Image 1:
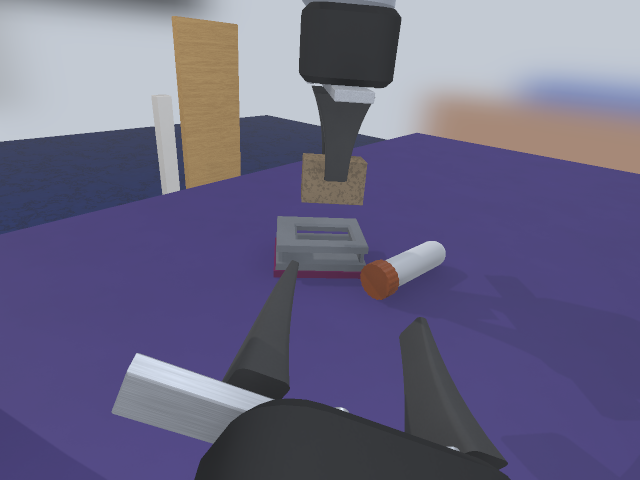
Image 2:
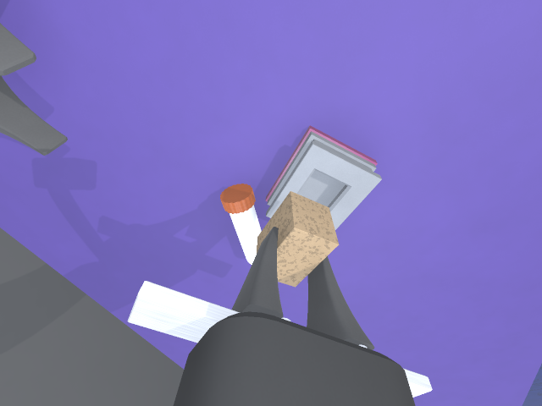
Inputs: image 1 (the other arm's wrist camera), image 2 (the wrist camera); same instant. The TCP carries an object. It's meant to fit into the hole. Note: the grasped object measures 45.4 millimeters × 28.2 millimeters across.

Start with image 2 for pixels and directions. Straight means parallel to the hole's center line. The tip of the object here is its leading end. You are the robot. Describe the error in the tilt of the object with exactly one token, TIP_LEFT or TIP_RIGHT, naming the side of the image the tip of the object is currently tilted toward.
TIP_LEFT
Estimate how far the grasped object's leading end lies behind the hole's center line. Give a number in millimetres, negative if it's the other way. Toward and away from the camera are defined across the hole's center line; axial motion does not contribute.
-11.7
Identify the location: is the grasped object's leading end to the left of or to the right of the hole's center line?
Left
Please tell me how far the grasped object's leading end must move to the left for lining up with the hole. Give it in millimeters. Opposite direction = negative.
-17.9
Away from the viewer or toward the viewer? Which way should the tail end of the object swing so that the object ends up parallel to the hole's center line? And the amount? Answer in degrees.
Toward, 3°
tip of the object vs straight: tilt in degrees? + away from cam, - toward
-3°
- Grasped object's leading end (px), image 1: [330, 198]
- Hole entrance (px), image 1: [324, 231]
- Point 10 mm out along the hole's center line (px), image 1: [325, 221]
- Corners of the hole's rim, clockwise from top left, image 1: [296, 224], [348, 225], [353, 239], [297, 238]
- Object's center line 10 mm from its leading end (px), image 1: [331, 186]
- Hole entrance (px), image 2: [315, 201]
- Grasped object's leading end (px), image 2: [291, 222]
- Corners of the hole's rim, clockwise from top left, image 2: [315, 171], [348, 187], [315, 226], [285, 213]
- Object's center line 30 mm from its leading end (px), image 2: [294, 258]
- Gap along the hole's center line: 37.8 mm
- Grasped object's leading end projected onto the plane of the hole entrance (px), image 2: [291, 190]
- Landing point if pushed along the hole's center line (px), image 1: [326, 242]
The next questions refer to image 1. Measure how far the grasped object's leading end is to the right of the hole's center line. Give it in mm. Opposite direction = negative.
2.9
